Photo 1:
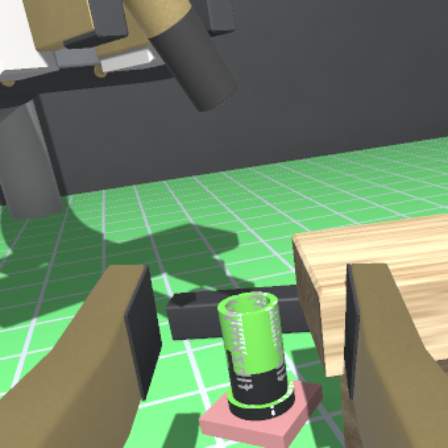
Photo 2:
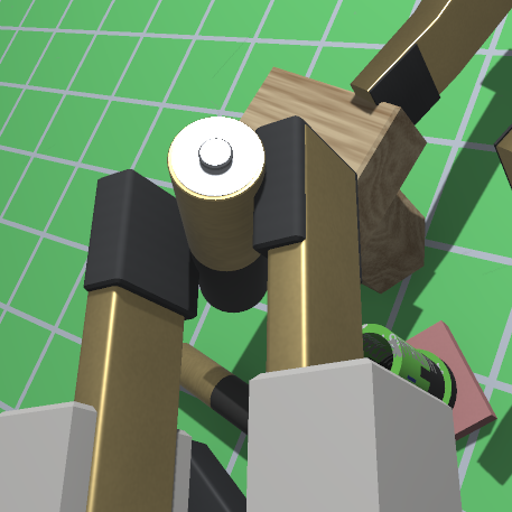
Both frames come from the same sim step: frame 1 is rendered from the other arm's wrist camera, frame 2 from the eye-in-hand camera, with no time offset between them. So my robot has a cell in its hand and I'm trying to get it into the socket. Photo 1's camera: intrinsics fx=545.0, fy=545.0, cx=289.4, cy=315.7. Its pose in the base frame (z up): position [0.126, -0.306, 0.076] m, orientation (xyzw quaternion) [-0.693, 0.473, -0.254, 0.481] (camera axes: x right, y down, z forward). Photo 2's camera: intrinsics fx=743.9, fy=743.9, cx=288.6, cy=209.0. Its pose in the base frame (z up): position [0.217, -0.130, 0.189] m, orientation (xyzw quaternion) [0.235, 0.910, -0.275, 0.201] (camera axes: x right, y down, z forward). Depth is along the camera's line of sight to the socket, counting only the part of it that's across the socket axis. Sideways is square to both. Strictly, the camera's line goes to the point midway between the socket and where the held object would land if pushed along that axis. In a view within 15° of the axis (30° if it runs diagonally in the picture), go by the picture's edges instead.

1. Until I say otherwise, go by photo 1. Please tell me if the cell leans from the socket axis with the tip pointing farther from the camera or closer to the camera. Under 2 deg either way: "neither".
farther

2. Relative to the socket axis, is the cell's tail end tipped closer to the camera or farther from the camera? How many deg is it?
18 deg closer

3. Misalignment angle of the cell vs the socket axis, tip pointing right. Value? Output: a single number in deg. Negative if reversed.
25
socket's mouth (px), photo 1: (247, 303)
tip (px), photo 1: (217, 96)
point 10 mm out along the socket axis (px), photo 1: (243, 275)
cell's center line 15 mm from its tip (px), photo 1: (186, 49)
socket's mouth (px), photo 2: (366, 360)
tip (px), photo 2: (234, 280)
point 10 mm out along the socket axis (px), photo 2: (351, 350)
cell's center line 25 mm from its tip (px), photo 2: (226, 228)
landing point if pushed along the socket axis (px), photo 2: (366, 359)
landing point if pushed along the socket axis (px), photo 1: (248, 303)

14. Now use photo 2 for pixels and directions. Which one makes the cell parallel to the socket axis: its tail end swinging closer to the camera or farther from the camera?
farther

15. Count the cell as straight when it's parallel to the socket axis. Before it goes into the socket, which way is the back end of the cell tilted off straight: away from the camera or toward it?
The back end is tilted 26° toward the camera.
